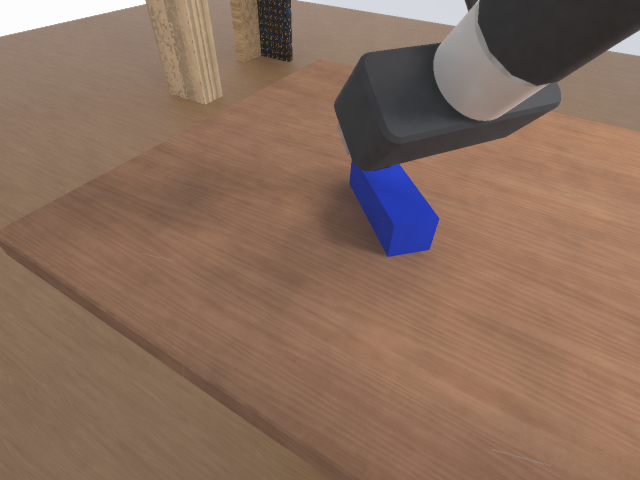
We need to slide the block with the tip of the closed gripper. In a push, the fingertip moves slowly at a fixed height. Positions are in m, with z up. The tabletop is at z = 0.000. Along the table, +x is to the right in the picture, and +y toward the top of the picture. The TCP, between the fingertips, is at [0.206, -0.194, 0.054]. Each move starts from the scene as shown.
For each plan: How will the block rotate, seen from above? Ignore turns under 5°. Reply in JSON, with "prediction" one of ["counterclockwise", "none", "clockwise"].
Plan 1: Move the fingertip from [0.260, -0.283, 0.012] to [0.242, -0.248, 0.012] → {"prediction": "none"}
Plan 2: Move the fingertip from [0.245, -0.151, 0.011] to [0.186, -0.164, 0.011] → {"prediction": "counterclockwise"}
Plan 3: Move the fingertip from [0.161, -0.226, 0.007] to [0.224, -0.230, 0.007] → {"prediction": "counterclockwise"}
